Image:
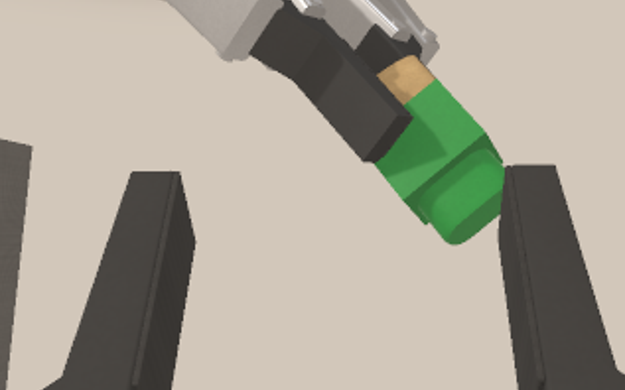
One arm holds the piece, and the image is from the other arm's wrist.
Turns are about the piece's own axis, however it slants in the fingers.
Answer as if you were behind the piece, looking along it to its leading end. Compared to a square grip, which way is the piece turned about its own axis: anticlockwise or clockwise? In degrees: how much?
24.6 deg anticlockwise

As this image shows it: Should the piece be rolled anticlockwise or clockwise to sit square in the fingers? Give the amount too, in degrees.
24.6 deg anticlockwise

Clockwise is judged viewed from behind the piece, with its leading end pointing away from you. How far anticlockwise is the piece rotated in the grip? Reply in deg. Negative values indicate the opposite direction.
24.6
